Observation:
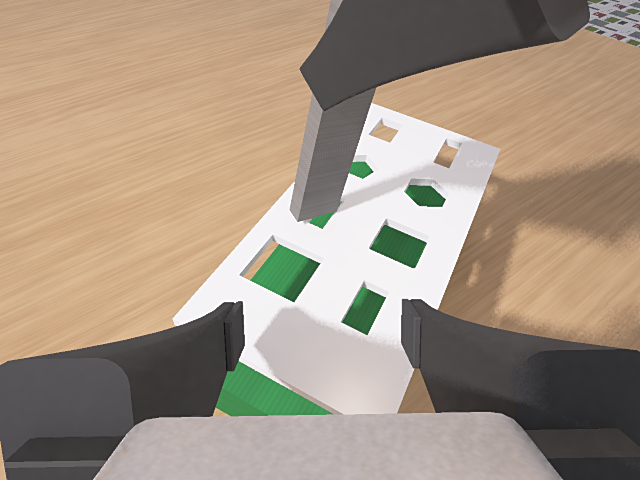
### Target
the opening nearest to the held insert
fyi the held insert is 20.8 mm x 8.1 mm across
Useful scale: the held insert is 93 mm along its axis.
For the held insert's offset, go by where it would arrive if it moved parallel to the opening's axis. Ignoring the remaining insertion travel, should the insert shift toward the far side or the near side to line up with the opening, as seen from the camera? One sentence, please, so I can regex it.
It should shift toward the far side.
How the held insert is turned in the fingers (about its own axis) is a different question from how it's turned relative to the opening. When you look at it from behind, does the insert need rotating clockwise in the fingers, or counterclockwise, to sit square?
counterclockwise
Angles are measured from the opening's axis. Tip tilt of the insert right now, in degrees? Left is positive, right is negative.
+6.2°
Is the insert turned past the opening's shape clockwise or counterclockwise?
clockwise
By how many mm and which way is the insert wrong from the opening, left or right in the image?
5.4 mm left
